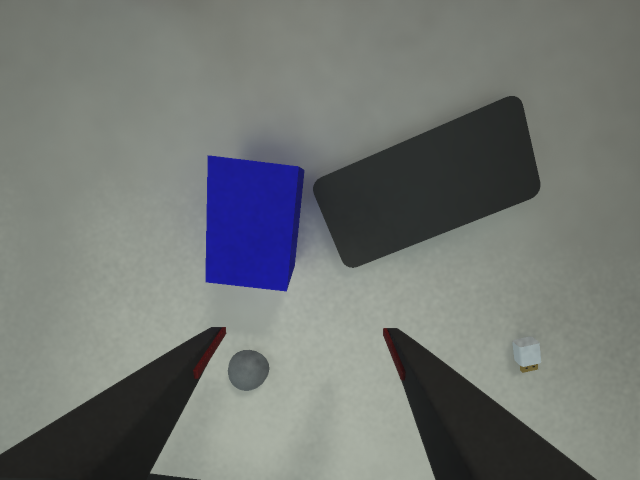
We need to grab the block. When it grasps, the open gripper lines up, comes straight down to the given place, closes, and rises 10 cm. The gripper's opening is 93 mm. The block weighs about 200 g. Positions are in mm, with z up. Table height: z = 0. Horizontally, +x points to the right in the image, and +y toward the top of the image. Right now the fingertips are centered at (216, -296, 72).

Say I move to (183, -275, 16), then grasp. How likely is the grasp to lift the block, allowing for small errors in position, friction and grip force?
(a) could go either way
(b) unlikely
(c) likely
a
